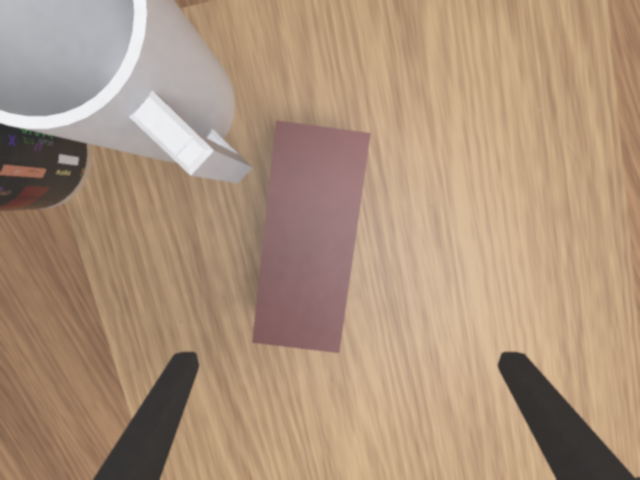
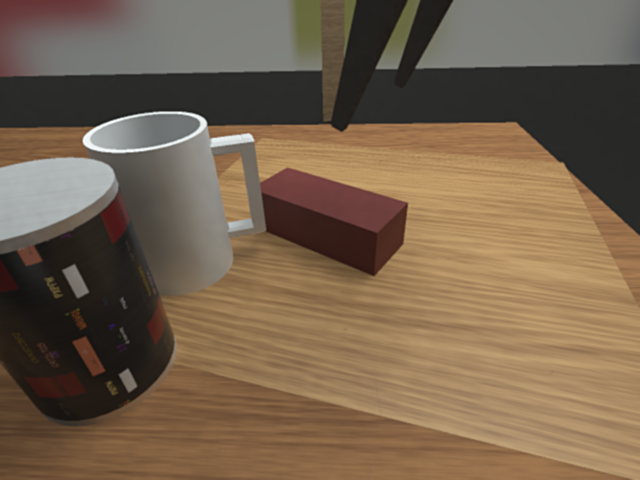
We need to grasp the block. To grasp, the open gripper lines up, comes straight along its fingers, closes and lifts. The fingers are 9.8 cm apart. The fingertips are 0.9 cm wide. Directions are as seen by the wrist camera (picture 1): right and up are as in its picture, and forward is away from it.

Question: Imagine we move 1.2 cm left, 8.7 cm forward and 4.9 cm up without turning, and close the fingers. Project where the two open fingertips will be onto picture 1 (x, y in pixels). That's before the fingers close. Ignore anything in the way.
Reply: [230, 222] and [398, 222]

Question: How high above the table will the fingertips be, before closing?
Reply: 1.4 cm

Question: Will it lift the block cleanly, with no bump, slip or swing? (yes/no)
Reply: yes

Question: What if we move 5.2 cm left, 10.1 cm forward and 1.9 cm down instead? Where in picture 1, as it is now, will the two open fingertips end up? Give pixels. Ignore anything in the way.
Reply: [173, 332] and [330, 332]

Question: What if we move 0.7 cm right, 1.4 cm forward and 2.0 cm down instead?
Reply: [231, 400] and [498, 400]

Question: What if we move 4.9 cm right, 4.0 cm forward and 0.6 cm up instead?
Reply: [341, 314] and [561, 314]

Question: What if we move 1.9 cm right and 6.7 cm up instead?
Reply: [258, 153] and [558, 154]

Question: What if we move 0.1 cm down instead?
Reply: [198, 363] and [499, 363]

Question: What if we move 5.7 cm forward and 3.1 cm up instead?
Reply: [240, 255] and [437, 255]

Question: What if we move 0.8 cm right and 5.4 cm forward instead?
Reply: [254, 320] and [455, 320]
